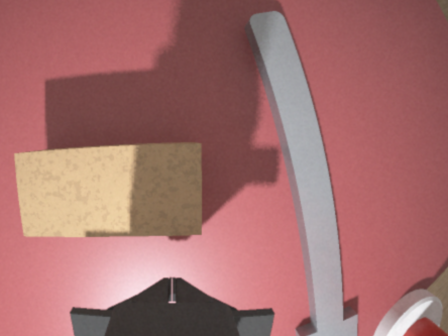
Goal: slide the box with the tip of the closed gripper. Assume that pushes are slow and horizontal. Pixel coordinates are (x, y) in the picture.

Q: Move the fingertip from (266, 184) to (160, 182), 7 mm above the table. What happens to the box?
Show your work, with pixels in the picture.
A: In the picture, it goes mostly left.
The center of mass is at (112, 185). Projected to the push's height, it's at (117, 181).
The push's line passes through the center of mass.
Pushing left, through the center of mass, slides it with almost no turn.
Answer: It slides along with almost no turn.
